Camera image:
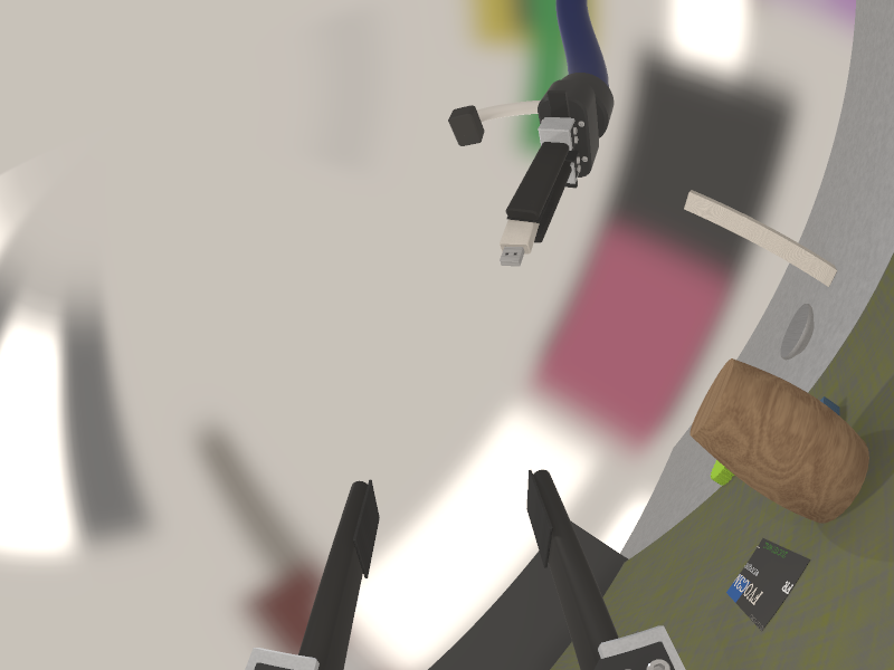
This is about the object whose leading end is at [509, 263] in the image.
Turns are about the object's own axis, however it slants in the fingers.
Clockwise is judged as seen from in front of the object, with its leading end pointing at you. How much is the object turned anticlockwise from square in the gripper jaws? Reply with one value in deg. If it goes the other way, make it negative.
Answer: 4.3
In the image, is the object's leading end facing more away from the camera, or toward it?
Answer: Toward
